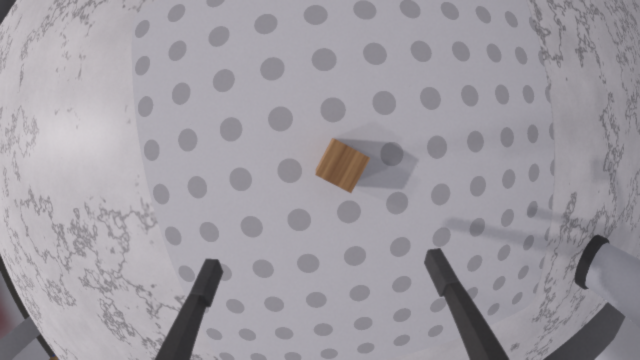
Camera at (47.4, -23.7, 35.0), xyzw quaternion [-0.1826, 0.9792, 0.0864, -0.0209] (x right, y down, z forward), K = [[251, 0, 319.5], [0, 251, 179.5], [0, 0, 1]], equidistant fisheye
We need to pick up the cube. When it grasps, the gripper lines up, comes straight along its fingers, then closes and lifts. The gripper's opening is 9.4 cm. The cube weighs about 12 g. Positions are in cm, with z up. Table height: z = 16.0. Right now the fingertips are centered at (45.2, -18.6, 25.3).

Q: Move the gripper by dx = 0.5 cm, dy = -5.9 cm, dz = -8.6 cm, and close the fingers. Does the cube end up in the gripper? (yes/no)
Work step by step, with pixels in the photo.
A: Open fingertips: (280, 136) and (405, 132)
Their height above the table: 0.7 cm
Way in: clear.
The fingers overlap it by 2.2 cm from their tips.
They meet a corner or a slope.
That's too steep for friction to hold.
Answer: no

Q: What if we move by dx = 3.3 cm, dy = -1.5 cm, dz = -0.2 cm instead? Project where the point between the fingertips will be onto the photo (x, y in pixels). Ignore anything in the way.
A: (262, 208)

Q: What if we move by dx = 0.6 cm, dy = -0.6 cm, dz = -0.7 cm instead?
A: (314, 243)

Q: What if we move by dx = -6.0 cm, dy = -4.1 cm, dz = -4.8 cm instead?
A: (432, 199)
